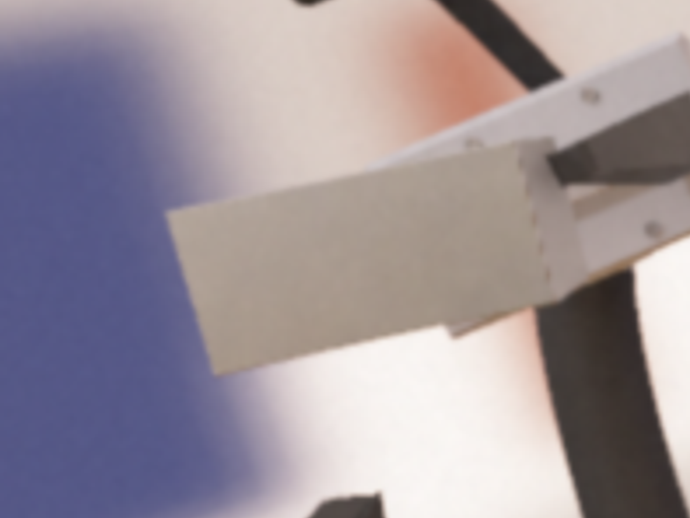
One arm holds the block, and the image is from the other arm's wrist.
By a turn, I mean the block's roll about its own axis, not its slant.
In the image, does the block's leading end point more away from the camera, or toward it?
Toward

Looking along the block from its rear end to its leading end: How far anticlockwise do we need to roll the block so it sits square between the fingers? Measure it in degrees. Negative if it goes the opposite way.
-11.5
